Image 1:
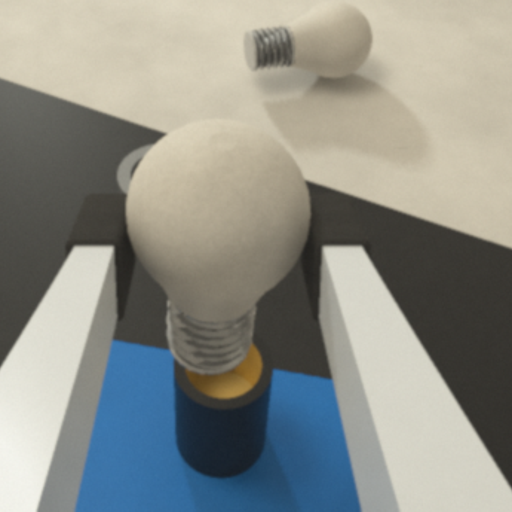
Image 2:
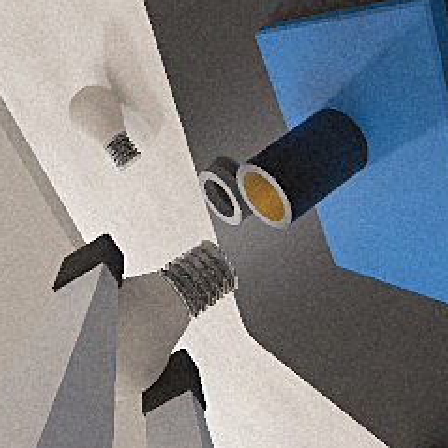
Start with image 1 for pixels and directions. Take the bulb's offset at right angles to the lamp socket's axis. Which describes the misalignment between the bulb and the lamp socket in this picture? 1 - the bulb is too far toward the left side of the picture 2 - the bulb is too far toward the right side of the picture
1

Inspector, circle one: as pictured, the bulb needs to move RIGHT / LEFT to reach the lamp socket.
Right

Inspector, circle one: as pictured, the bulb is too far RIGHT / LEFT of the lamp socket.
Left

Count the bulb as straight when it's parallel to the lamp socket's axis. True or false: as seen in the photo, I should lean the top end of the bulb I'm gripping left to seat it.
True

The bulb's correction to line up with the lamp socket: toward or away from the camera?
Away

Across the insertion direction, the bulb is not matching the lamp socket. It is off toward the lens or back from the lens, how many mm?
Toward the lens, 13.7 mm.

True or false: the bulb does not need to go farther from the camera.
False
